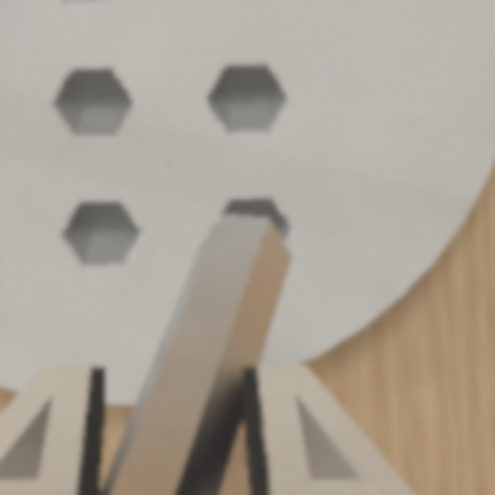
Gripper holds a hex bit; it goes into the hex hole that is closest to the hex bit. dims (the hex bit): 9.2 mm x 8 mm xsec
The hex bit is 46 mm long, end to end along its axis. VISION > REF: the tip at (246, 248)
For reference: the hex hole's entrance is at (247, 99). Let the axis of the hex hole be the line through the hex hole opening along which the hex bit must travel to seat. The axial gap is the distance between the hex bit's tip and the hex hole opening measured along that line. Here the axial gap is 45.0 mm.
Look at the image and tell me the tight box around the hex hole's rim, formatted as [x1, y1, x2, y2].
[209, 65, 286, 133]
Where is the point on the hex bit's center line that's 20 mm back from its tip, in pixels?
(205, 363)
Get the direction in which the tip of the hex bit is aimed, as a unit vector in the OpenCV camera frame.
[0.22, -0.42, 0.88]
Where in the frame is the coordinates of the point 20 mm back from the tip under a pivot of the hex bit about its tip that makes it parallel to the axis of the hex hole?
(245, 343)
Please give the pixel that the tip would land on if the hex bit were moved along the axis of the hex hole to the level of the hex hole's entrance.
(248, 98)
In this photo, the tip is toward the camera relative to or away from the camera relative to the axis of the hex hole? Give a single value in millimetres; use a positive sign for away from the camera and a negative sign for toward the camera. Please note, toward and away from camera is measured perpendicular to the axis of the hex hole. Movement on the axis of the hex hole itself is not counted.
-0.2
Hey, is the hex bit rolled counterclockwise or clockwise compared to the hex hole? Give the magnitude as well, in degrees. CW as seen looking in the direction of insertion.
3 degrees clockwise
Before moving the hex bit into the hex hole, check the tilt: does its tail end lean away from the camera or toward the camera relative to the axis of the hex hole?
away
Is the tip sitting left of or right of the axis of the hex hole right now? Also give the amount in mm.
0.1 mm right
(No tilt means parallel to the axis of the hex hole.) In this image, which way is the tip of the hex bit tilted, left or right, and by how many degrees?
Right, 10 degrees
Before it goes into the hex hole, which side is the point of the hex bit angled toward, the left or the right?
It's angled toward the right.
